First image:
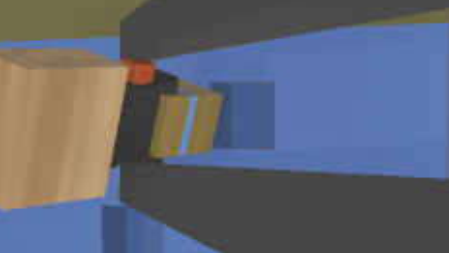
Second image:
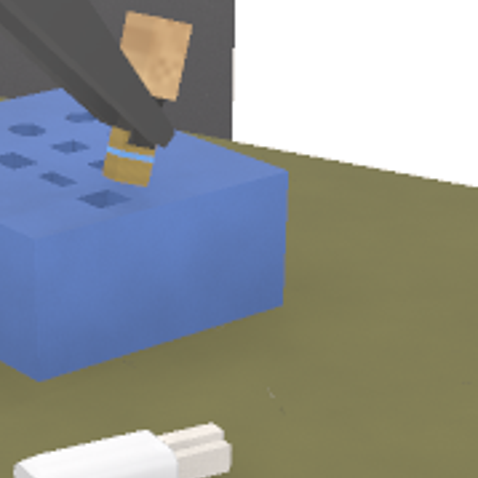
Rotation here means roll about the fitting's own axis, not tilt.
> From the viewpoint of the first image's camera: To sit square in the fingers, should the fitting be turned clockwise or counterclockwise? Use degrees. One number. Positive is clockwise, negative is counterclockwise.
-18

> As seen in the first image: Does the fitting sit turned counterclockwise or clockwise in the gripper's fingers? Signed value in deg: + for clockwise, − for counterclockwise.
18
